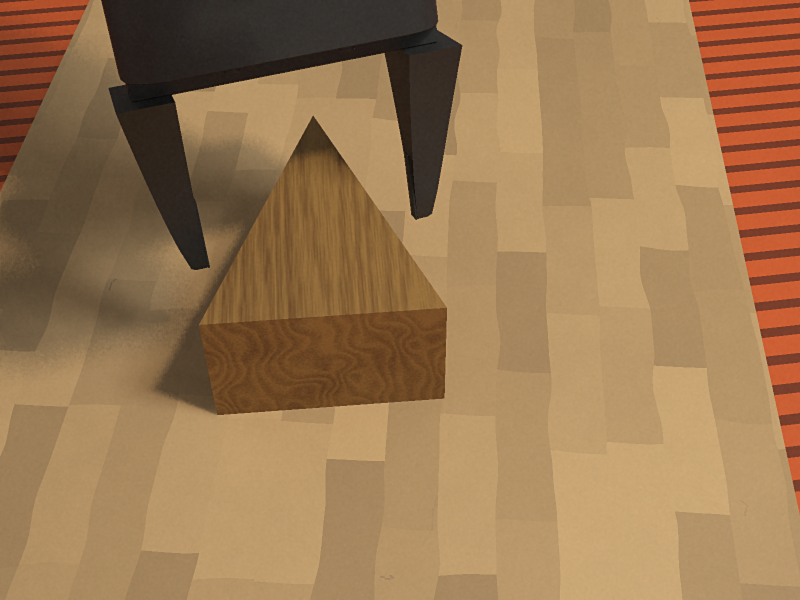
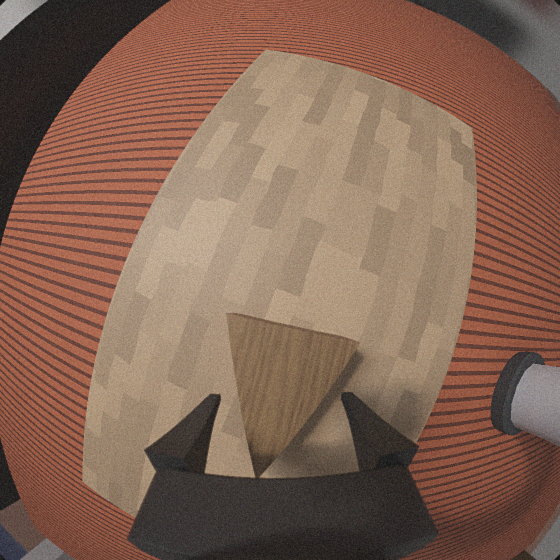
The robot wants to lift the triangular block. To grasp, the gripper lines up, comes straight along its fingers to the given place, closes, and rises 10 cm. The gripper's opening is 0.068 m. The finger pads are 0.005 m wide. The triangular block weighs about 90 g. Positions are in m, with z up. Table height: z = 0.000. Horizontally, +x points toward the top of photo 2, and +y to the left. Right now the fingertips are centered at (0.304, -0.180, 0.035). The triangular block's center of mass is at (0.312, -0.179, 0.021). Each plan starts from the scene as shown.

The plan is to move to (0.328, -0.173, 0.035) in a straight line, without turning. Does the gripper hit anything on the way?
Yes.

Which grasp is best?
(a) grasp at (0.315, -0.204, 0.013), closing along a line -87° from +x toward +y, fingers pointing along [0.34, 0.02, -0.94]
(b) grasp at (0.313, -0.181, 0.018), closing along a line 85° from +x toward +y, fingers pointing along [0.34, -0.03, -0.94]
(b)

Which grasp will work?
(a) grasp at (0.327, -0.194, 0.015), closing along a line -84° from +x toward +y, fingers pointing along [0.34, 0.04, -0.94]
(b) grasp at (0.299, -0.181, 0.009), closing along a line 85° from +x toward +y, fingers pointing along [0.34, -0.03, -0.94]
(b)
